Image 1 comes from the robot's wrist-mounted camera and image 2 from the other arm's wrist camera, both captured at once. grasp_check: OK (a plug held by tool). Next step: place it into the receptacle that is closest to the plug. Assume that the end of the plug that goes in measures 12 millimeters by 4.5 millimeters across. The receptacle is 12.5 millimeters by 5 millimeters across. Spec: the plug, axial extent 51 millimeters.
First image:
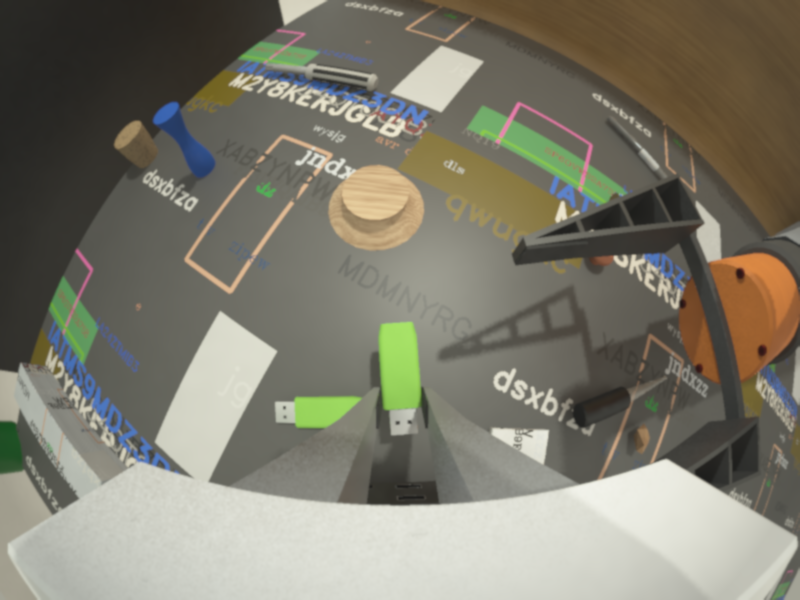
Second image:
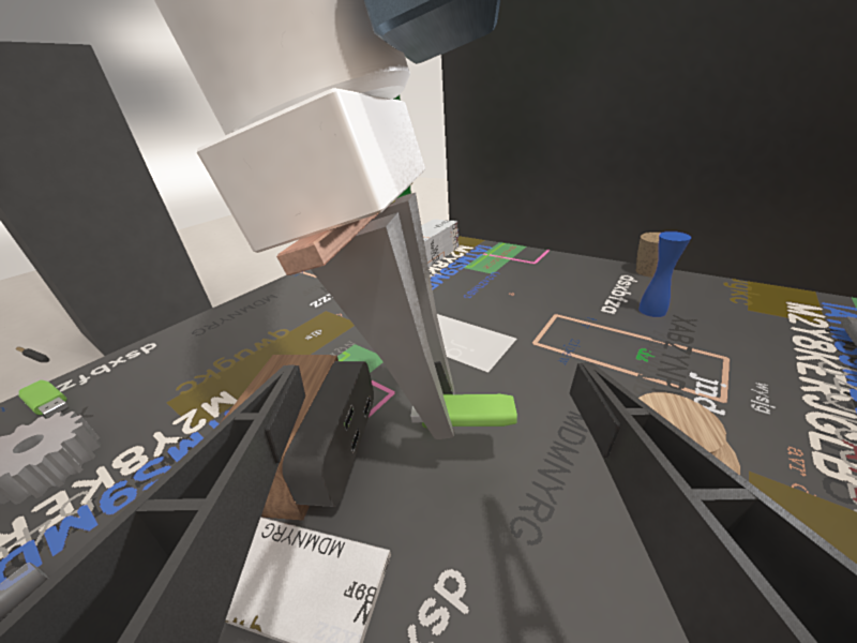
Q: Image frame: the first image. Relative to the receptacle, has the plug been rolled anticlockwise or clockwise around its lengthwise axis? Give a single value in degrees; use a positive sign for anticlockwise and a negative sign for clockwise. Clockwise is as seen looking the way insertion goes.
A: -3

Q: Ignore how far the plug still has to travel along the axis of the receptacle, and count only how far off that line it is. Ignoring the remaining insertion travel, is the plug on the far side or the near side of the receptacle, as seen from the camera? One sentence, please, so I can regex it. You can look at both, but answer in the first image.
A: It is on the near side.

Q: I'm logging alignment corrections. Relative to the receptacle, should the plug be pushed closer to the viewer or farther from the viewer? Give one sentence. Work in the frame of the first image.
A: It should be pushed farther from the viewer.

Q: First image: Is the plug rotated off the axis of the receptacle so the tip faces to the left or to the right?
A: Right

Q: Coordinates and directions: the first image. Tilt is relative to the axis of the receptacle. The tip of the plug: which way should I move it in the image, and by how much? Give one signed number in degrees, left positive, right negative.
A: 3°

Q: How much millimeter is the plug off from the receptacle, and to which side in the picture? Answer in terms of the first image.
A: 2.8 mm to the left

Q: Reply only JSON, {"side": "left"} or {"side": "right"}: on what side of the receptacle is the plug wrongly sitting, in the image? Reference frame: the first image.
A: {"side": "left"}

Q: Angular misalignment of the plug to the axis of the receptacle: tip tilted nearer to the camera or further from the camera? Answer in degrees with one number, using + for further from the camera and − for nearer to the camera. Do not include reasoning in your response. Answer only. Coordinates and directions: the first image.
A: 0
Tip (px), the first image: (404, 433)
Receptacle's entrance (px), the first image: (411, 497)
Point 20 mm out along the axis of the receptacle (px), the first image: (410, 459)
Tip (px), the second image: (412, 410)
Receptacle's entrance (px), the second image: (349, 417)
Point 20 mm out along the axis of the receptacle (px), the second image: (386, 418)
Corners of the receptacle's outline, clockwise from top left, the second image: (351, 405), (353, 411), (346, 430), (344, 423)
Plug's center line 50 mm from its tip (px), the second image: (512, 409)
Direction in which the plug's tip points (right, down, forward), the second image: [-1.00, 0.03, 0.09]
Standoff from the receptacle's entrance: 32.9 mm
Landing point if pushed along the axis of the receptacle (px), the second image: (349, 408)
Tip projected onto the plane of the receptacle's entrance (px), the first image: (405, 500)
